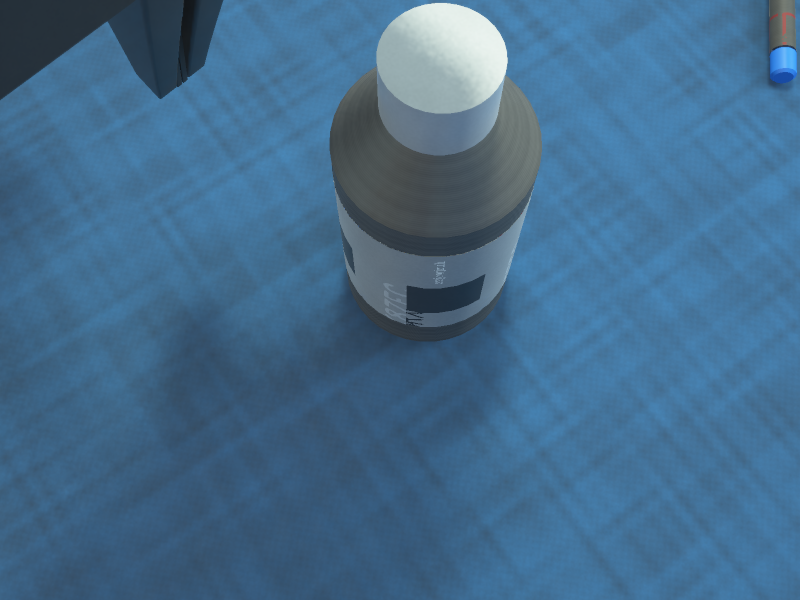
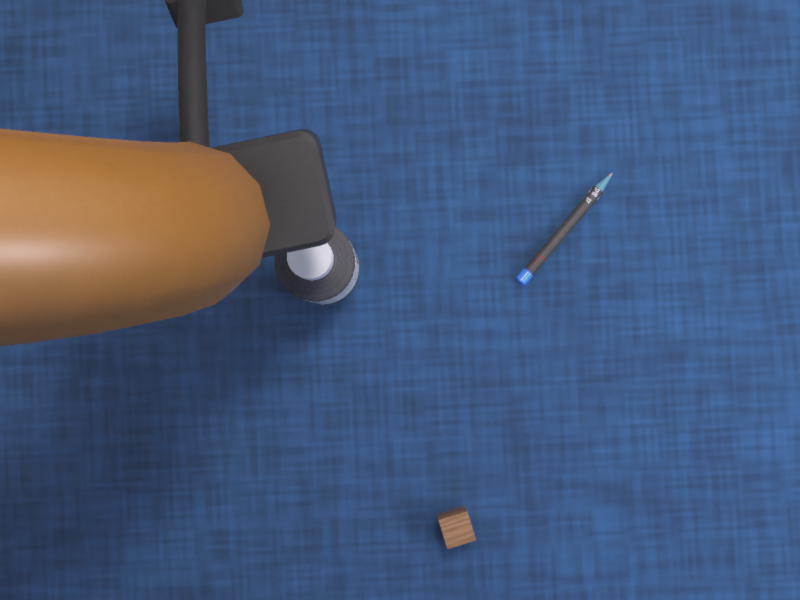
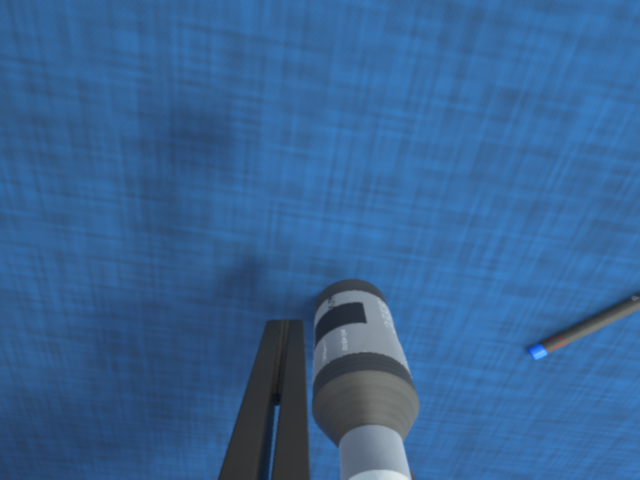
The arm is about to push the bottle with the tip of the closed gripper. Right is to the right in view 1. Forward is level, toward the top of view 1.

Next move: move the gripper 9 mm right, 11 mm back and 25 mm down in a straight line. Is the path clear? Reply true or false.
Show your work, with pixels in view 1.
Path of the gripper's tip: (170, 70) to (223, 158)
Height above the table: 88 mm to 63 mm
Nothing is in the way.
Answer: true
